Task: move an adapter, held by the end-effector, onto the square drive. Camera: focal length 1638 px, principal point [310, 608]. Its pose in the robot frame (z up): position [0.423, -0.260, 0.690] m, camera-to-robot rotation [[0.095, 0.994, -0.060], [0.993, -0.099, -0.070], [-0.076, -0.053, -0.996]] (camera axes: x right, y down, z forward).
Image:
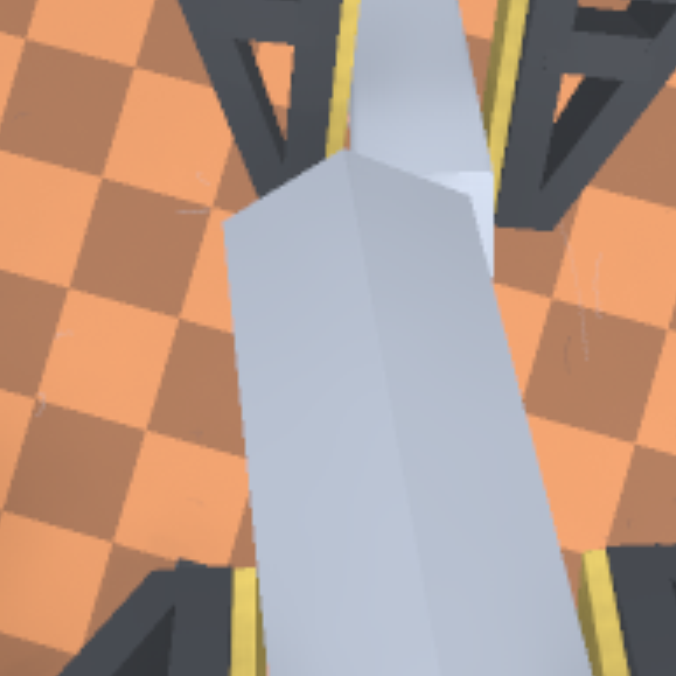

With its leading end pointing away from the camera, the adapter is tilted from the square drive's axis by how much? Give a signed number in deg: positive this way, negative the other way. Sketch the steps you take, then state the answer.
Leading end at [348, 262]
30 mm back along its center line: [405, 591]
If it were straight, that would be at [365, 538]
The difference has a component of 61.1 px further from the camera
At about 13.06 px/mm, that's 61.1 / 13.06 = 4.7 mm
Its tail end leans asin(4.7 / 30) = 9° that way, so its leading end points nearer to the camera
=> -9
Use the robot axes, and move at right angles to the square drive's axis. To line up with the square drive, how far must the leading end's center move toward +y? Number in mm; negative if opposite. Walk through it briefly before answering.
Move to the right ≈ 5.6 mm, along [0.00, 1.00, 0.00]
Move further from the camera ≈ -0.5 mm, along [0.70, 0.00, -0.72]
y: 5.6 × 1.0 + -0.5 × 0.0 = 5.6 mm
=> 5.6
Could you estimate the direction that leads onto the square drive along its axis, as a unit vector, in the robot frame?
[-0.72, 0.00, -0.70]
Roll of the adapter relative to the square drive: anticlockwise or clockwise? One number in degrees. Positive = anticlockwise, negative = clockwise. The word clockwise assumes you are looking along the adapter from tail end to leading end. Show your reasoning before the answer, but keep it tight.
Across its leading end, its midline runs from [228, 275] to [467, 250]
Matched to the square drive, that would run from [228, 275] to [467, 250]
So it's rolled about 0°
=> 0
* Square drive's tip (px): [426, 236]
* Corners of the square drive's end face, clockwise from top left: [355, 179], [494, 170], [492, 290], [361, 298]
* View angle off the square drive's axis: 30°
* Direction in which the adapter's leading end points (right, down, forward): [-0.10, -0.77, 0.63]
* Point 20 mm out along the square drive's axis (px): [448, 402]
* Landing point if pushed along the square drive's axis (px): [347, 251]
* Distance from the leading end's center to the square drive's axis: 5.6 mm
